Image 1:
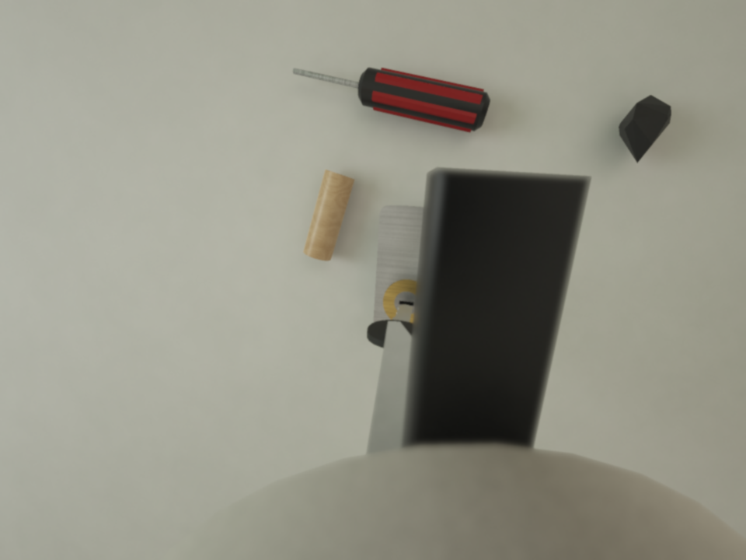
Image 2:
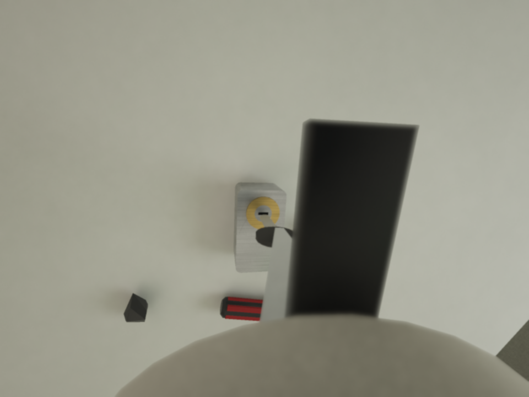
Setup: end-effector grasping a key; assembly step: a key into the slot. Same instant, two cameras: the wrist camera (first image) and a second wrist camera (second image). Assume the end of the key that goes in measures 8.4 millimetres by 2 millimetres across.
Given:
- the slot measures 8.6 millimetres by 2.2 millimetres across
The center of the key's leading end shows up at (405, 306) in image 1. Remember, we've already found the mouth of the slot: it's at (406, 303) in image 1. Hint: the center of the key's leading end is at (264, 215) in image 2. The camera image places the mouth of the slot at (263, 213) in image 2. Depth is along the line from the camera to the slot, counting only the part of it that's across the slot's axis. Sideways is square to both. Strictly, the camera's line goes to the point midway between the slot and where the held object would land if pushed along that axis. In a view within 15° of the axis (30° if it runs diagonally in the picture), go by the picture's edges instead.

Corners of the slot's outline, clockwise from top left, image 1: (399, 300), (414, 302), (413, 305), (399, 304)
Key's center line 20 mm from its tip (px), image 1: (401, 318)
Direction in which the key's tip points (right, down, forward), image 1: [0.20, -0.23, 0.95]
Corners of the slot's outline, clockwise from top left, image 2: (258, 212), (268, 212), (268, 214), (258, 214)
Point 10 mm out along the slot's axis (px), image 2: (265, 217)
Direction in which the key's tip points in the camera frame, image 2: [-0.19, -0.25, 0.95]
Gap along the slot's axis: 6 mm
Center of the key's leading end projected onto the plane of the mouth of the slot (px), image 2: (263, 213)
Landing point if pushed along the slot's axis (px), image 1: (406, 303)
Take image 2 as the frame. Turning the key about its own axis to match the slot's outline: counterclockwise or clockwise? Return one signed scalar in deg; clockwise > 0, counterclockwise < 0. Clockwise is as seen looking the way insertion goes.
0.0
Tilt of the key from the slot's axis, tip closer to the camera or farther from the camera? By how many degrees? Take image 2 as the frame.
0.0°
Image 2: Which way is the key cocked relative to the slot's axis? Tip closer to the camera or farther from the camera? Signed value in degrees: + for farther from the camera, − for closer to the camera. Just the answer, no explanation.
0.0
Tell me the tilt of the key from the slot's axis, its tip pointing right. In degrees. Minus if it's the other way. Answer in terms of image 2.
0.0
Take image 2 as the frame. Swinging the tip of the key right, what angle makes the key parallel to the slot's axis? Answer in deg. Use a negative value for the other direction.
0.0
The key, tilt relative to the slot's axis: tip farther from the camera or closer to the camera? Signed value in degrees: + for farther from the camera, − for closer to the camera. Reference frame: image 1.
0.0
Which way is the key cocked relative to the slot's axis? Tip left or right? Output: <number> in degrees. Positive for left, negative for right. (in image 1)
0.0
